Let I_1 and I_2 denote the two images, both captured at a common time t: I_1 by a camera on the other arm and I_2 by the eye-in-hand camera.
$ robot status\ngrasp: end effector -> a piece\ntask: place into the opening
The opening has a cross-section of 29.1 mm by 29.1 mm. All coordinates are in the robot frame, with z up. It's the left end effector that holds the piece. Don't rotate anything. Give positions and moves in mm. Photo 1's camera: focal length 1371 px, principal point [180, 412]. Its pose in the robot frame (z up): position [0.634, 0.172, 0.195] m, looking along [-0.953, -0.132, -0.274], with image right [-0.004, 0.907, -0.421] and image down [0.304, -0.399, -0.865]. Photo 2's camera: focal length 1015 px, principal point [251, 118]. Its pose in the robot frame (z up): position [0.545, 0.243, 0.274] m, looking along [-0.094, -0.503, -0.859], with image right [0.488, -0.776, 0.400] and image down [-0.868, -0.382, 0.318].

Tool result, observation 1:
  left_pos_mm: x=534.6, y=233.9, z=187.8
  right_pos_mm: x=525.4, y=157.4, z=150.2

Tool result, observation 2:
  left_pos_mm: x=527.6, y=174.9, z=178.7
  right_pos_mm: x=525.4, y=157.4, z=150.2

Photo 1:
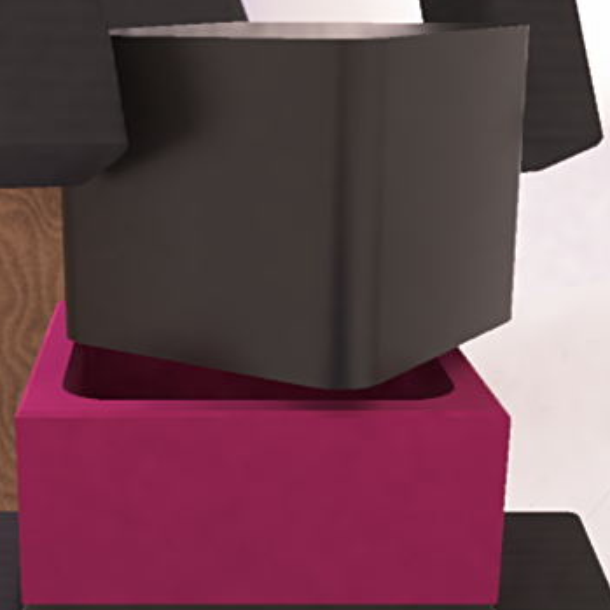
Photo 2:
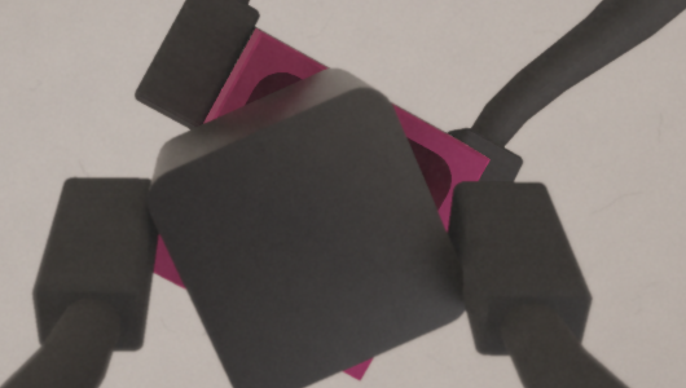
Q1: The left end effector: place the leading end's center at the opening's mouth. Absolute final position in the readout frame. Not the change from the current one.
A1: x=527.4, y=171.1, z=178.4
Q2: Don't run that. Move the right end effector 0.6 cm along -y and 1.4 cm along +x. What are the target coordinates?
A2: x=539.4, y=151.4, z=150.2
